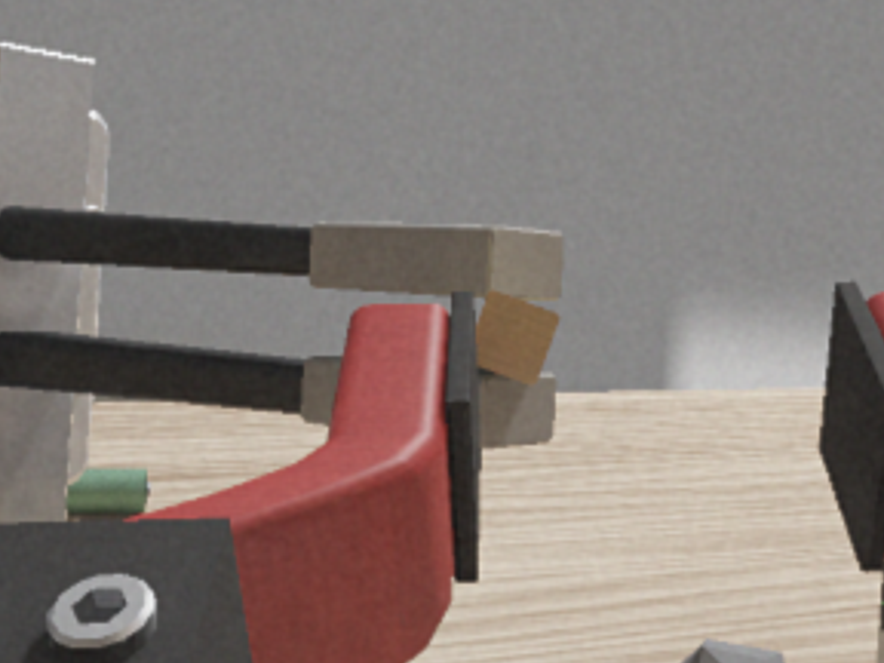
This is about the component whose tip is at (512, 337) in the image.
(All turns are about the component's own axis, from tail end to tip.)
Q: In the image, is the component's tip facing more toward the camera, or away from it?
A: toward
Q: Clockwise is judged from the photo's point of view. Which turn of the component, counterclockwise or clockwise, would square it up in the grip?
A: counterclockwise
